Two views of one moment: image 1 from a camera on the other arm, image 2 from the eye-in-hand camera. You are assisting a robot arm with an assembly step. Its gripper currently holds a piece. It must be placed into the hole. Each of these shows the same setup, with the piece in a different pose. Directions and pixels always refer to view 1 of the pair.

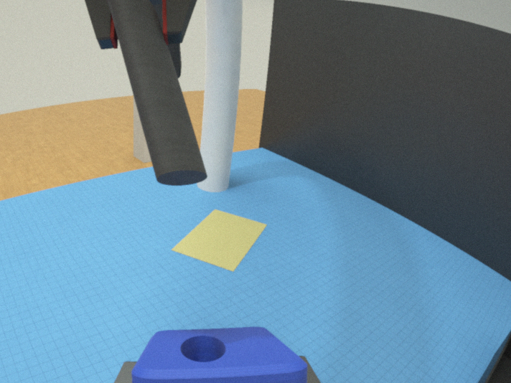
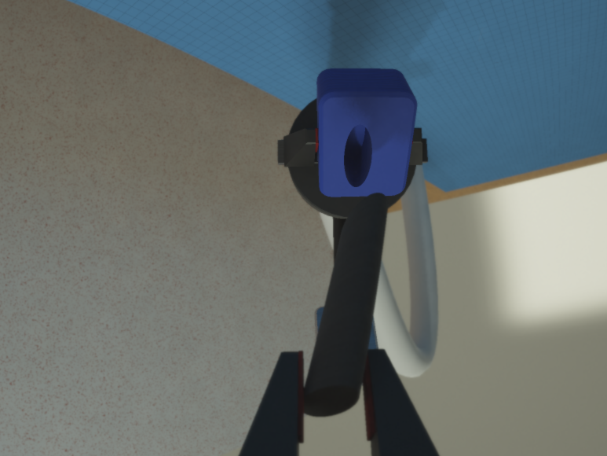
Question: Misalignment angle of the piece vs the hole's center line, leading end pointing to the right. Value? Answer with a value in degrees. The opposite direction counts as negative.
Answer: +13
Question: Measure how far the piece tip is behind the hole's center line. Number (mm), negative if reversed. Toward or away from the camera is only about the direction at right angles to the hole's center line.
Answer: +5.8
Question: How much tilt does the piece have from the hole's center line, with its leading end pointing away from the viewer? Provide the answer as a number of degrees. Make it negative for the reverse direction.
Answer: +4
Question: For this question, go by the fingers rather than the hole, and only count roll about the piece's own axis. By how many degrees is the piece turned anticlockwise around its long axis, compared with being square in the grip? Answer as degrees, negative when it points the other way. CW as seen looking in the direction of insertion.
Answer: -16
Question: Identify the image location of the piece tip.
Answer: [184, 178]

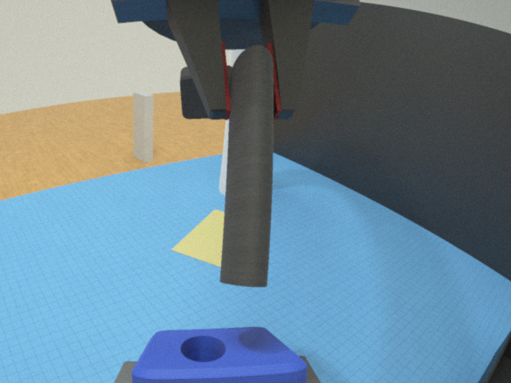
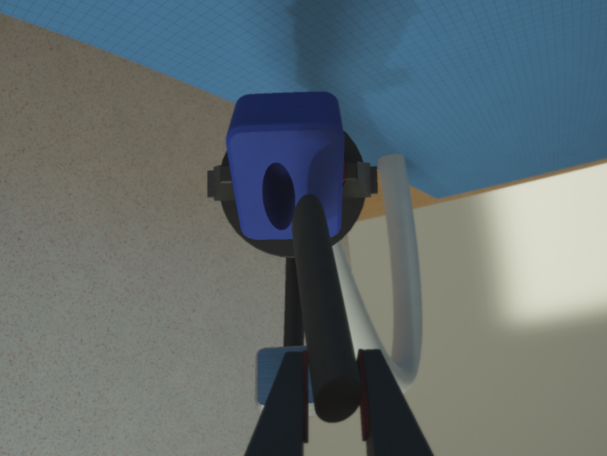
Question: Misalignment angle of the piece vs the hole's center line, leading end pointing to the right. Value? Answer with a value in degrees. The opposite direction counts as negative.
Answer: -6
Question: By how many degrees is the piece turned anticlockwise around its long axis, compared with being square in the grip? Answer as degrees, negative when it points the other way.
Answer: 0
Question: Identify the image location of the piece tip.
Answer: [242, 283]

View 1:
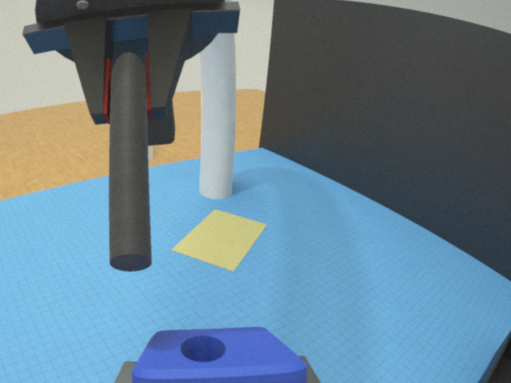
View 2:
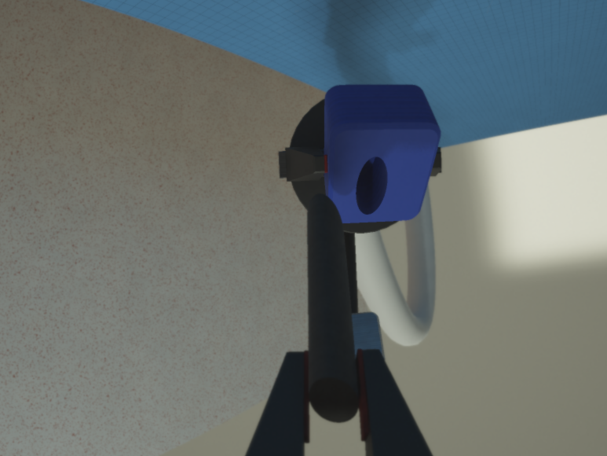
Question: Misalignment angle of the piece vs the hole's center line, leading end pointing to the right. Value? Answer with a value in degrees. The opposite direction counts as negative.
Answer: +1
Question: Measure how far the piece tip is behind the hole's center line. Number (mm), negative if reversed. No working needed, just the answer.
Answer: +6.8
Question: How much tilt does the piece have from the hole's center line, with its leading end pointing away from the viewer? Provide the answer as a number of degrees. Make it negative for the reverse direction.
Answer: -8
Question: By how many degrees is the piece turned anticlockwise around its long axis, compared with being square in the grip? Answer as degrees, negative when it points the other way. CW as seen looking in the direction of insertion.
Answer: +8
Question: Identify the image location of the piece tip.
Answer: [130, 264]

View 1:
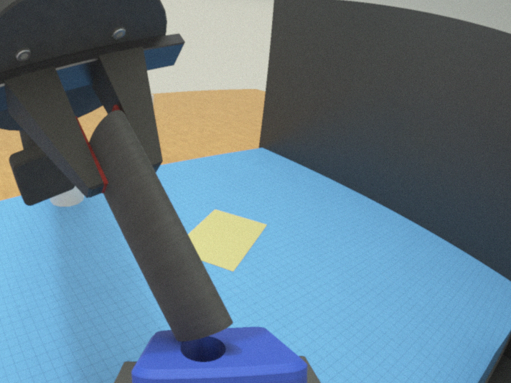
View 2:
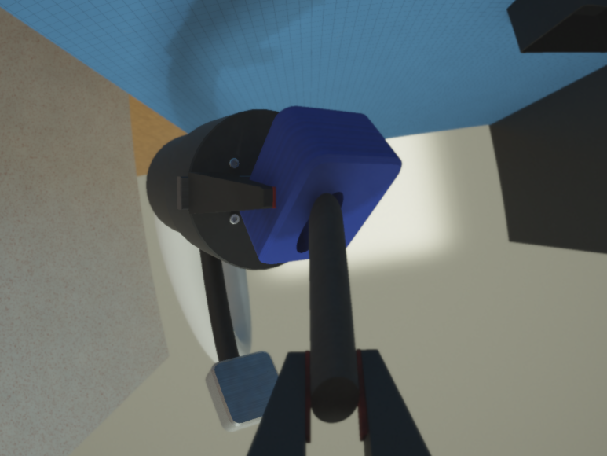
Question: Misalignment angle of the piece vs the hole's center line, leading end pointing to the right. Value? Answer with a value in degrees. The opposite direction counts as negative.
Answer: +25
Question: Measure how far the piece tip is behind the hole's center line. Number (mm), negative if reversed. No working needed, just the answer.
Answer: +2.2
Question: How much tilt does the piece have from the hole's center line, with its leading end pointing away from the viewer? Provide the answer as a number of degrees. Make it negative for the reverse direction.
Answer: -1
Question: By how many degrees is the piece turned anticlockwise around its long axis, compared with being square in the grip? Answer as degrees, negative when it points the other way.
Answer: 0
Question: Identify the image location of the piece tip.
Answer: [201, 331]

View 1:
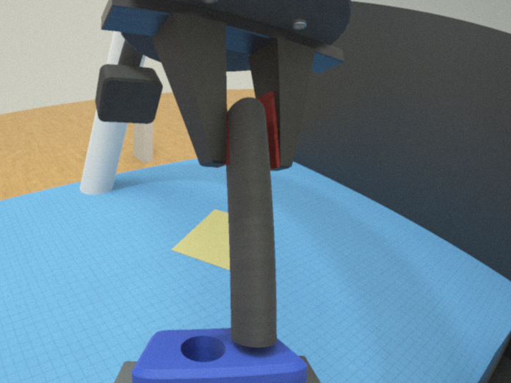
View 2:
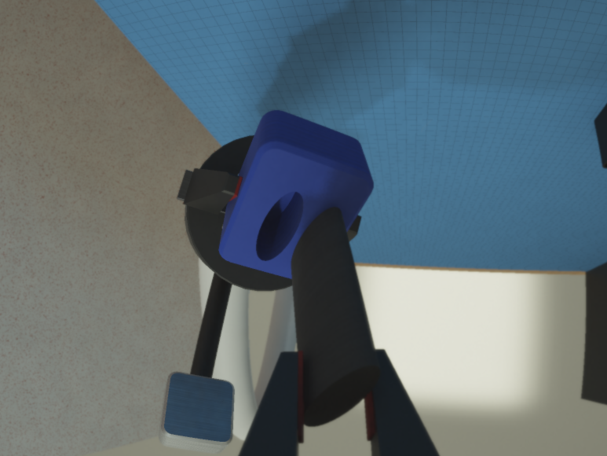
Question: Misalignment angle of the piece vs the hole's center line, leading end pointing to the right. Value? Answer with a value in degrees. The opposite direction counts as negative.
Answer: -1
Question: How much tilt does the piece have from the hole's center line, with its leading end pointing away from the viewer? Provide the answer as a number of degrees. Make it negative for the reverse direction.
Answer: -3
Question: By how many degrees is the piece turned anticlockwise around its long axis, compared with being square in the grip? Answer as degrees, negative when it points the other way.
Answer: -27
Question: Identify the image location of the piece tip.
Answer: [252, 337]
